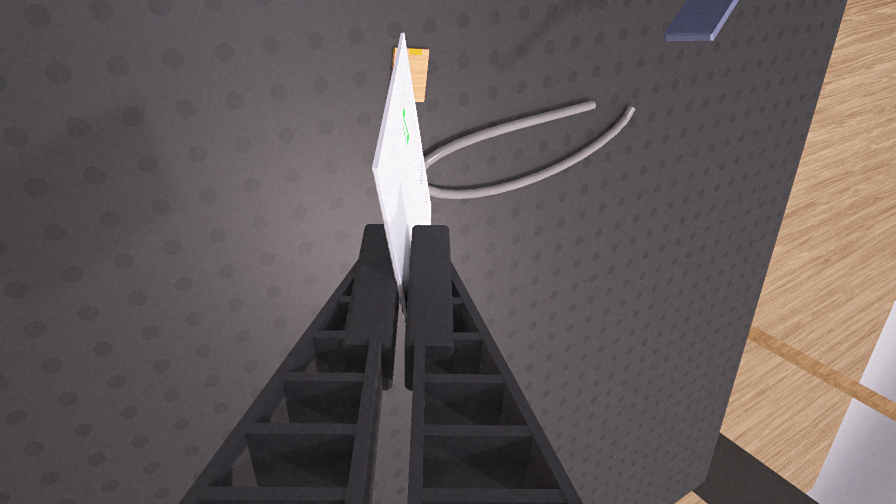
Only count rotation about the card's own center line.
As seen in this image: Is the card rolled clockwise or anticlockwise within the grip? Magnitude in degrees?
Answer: 8.8° anticlockwise

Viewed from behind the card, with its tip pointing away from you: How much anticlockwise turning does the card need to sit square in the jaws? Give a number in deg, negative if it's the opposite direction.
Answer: -8.8

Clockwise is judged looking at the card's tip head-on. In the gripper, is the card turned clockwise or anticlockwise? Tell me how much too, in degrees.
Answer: 8.8° clockwise

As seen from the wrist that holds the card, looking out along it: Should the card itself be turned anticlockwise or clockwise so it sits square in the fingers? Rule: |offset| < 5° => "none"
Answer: Clockwise
